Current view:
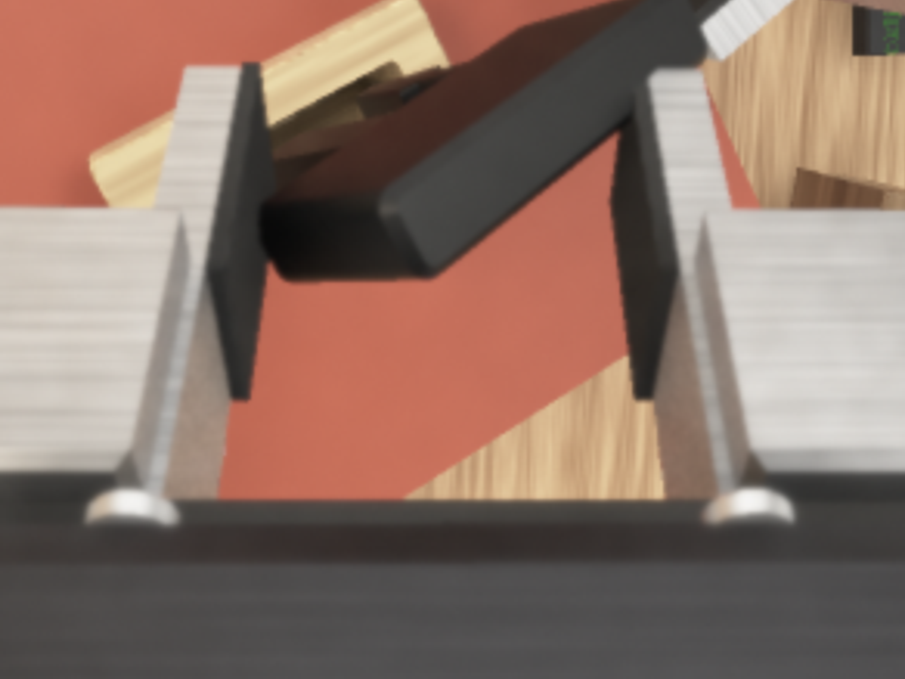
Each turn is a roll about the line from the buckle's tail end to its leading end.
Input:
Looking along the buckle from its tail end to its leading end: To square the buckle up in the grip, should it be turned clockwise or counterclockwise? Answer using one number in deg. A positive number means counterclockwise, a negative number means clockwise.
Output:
-34
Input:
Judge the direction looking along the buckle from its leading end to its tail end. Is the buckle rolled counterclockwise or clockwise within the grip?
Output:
clockwise
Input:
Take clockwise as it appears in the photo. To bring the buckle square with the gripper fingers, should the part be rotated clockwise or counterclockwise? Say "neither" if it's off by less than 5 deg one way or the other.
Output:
clockwise
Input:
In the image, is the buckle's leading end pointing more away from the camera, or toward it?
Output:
away
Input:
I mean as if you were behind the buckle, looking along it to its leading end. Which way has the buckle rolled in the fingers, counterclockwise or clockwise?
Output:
counterclockwise
